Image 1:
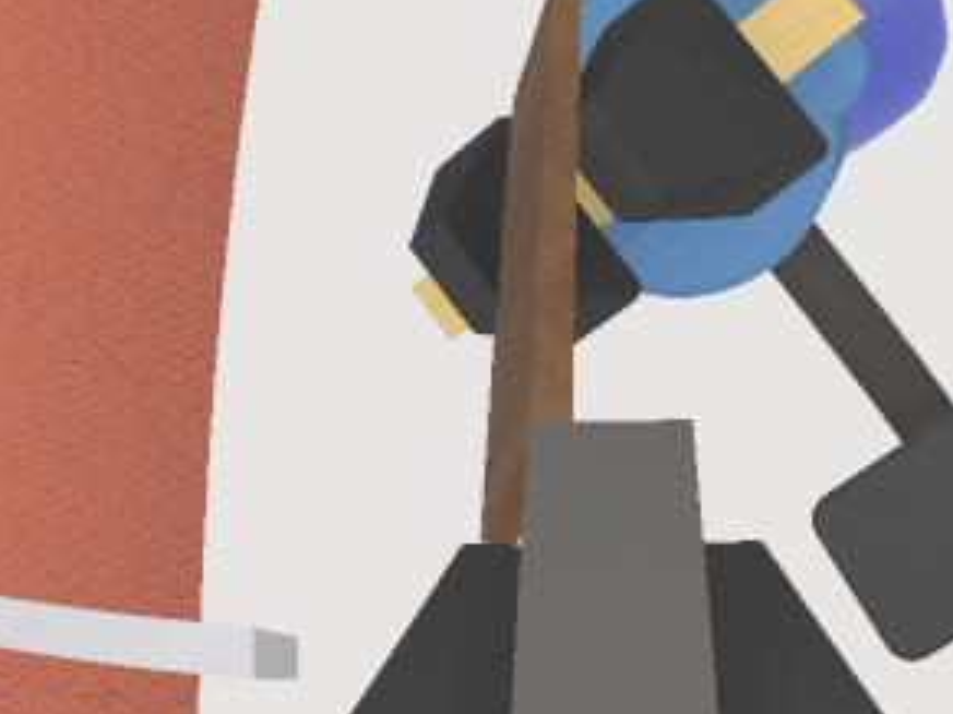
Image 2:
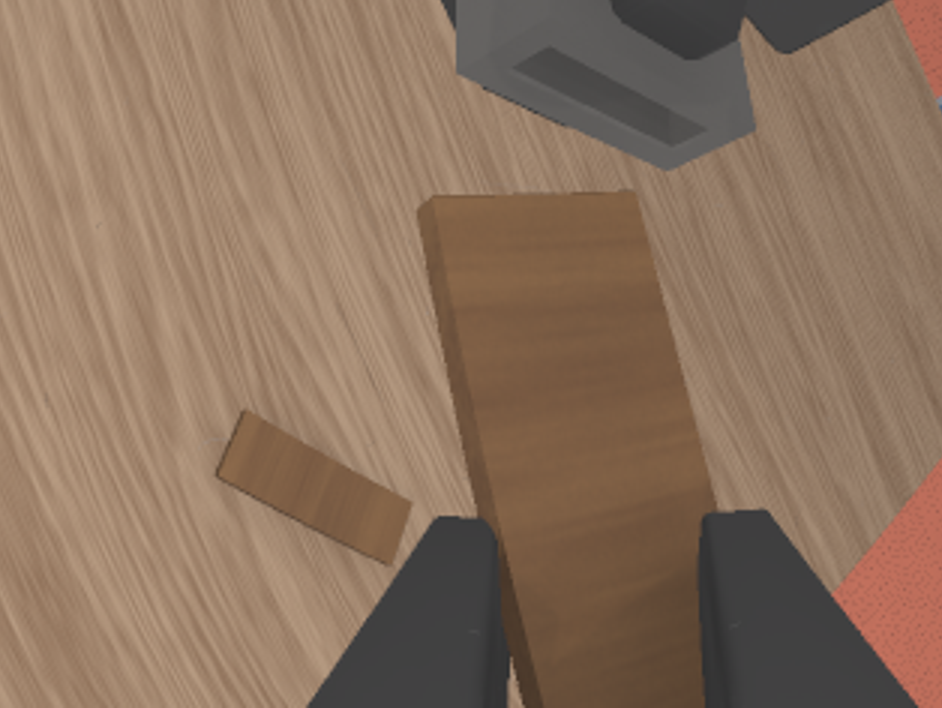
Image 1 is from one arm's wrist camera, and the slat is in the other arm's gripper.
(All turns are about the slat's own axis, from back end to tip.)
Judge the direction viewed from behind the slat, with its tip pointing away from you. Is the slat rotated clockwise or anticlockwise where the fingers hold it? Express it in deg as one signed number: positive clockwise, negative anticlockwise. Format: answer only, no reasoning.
33
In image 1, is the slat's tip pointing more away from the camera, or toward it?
toward
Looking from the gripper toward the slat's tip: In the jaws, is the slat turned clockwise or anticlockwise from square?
clockwise
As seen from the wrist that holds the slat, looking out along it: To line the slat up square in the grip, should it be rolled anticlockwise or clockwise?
anticlockwise
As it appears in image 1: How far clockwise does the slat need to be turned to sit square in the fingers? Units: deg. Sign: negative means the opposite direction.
33
